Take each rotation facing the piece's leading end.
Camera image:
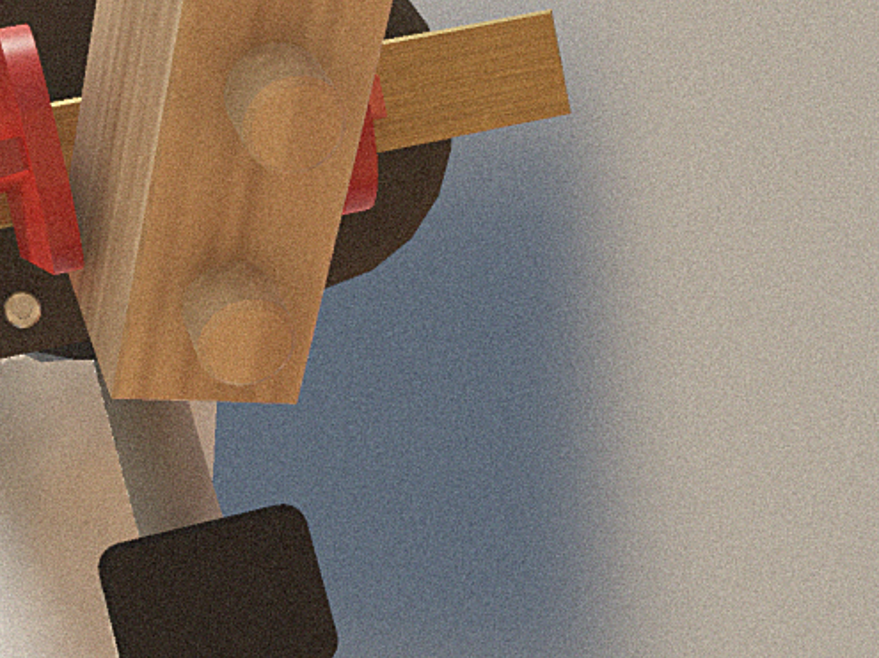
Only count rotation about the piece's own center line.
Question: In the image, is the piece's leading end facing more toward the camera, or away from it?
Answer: Toward
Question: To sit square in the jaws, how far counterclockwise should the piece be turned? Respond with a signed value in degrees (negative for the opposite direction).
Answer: 18.2
